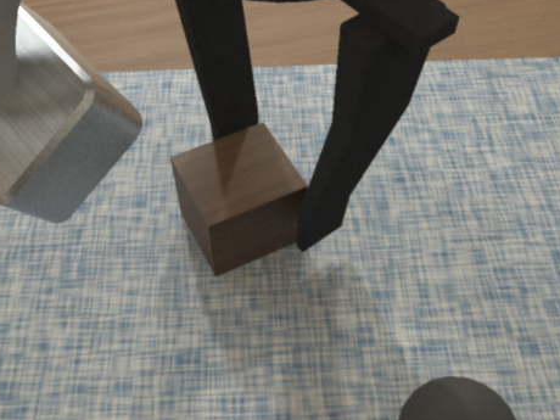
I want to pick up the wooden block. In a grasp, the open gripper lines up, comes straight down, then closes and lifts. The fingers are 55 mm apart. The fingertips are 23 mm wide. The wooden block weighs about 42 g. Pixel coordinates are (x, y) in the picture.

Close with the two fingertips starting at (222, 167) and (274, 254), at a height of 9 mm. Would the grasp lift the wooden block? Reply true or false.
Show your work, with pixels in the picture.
Way in: clear.
The fingers overlap it by 31 mm from their tips.
Width at the pads: 39 mm
Once gripped, the pads press on it head-on.
Weight: about 42 g
Center of mass: (239, 199), 4 mm horizontally from the middle of where it's gripped
The pads can hold that.
Answer: true
